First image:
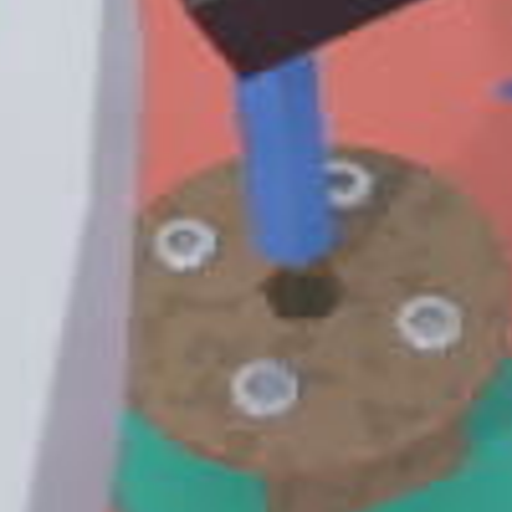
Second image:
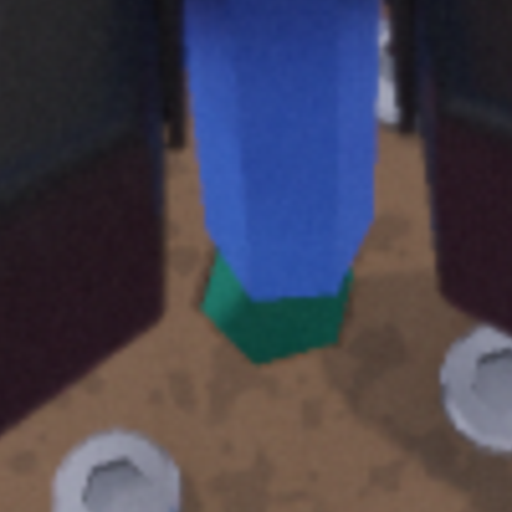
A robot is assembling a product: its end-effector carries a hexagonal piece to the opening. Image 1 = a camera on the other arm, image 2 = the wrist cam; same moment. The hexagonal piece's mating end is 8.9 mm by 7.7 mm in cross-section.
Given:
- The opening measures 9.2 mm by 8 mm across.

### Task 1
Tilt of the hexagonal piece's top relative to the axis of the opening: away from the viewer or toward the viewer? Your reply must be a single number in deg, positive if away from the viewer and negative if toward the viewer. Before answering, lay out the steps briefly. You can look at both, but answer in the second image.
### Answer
If it were straight, the hexagonal piece would be seen about 18° from end-on
It's seen about 18° from end-on
Its top leans 18 - 18 = 0°
Final answer: 0
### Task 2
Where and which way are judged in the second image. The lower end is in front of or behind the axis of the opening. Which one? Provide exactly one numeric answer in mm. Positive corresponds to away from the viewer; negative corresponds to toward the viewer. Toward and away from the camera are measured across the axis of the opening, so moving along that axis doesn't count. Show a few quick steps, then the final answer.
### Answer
The second image: lower end at (289, 224), opening at (277, 282)
The first image: lower end at (291, 234), opening at (304, 288)
Let g be the gap along the axis, d the offset away from the second image's camera, and s the offset to the right in the second image
s ≈ 0.9 mm
In the second image it looks 2.9 mm out along the axis: 0.29 g + 0.96 d - 0.01 s = 2.9
In the first image it looks 5.7 mm out along the axis: 0.63 g - 0.11 d + 0.77 s = 5.7
Solving: g = 8.1 mm, d = 0.6 mm
Final answer: 0.6
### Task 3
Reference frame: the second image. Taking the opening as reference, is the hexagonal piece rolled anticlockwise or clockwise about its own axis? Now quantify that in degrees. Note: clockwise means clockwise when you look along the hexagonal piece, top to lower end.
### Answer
12 deg clockwise
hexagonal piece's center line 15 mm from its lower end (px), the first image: (280, 134)
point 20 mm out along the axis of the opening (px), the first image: (291, 161)
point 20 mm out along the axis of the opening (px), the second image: (268, 162)
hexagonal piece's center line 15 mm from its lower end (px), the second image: (286, 126)
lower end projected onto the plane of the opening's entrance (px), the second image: (292, 270)
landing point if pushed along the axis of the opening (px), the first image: (297, 283)
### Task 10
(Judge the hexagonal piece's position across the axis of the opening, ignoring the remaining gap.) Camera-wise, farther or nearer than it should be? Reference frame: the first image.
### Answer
Farther
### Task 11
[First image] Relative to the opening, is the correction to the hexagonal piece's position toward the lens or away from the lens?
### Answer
Toward the lens
